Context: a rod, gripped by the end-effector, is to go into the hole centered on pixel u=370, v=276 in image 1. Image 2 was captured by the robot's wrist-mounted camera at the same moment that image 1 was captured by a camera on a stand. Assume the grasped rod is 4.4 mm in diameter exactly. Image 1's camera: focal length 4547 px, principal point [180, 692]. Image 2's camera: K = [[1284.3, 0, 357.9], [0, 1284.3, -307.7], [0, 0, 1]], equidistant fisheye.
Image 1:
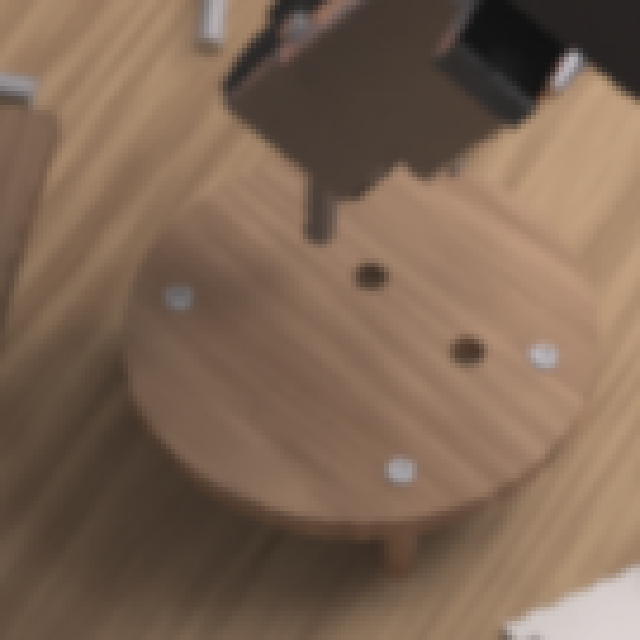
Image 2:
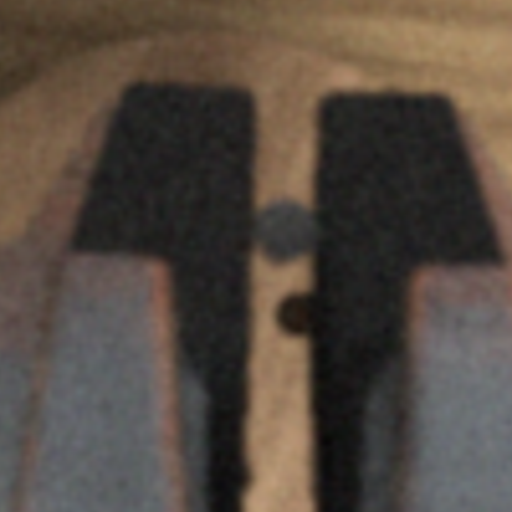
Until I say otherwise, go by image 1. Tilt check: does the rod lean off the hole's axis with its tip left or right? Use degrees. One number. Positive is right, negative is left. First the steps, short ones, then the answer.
Tip at [319, 233]
10 mm back along its center line: [322, 186]
If it were straight, that would be at [319, 186]
The difference has a component of 2.7 px right
At about 7.06 px/mm, that's 2.7 / 7.06 = 0.4 mm
Its back end leans asin(0.4 / 10) = 2° that way, so its tip points left
Answer: -2

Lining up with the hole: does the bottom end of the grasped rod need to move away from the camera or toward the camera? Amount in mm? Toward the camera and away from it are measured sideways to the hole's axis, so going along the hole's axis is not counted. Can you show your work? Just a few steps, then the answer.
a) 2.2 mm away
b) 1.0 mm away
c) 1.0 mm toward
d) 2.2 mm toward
Tip at [319, 233], hole at [370, 276]
Gap along the axis ≈ 8.2 mm
Pushed straight in, it lands at [319, 271]
Its miss has a component of 5.2 px away from the camera
Scale that way ≈ 5.32 px/mm
Offset = 5.2 / 5.32 = 1.0 mm
Answer: c
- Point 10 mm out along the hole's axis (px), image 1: [370, 230]
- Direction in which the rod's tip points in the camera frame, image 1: [-0.02, 0.58, 0.82]
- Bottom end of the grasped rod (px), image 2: [279, 245]
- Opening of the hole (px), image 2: [297, 314]
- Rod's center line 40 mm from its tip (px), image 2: [284, 232]
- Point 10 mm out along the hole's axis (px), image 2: [298, 314]
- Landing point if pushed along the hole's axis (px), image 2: [280, 249]

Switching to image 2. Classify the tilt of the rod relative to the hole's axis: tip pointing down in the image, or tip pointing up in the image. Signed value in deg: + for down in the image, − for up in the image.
-2

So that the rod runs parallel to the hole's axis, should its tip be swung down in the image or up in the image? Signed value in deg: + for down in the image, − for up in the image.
+2
